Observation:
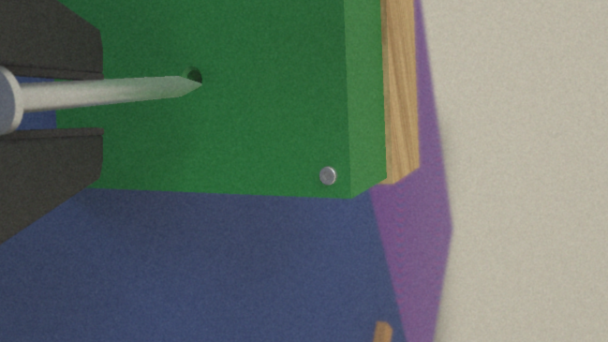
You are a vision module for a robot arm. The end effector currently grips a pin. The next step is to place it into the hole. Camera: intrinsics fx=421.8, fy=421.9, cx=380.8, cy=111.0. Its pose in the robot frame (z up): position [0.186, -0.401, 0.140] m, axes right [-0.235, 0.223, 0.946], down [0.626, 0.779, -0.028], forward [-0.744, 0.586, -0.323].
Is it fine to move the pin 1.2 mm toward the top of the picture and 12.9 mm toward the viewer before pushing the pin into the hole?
Not yet. That move goes the wrong way. Tilt the pin's back end 5° toward the top of the picture, pivoting on its leading end. Move the pin 1.2 mm toward the top of the picture and 12.9 mm away from the viewer. Then push it straight in.

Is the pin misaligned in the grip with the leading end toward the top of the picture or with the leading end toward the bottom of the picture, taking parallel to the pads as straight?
Up

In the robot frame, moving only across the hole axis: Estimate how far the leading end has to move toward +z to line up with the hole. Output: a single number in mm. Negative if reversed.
-12.8

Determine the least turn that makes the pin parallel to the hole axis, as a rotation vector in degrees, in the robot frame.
[0, 0, -5]

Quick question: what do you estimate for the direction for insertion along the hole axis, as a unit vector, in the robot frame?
[-0.80, 0.60, 0.00]

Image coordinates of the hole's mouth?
(191, 79)

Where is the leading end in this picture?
(200, 84)

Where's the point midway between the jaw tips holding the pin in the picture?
(95, 104)

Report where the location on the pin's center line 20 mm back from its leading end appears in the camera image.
(125, 90)

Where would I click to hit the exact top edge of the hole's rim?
(191, 69)

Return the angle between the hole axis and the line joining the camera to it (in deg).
43°

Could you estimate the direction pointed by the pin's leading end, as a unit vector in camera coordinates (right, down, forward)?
[0.32, -0.11, 0.94]

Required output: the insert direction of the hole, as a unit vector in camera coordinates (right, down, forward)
[0.32, -0.03, 0.95]

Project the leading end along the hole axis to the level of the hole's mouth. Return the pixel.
(231, 85)
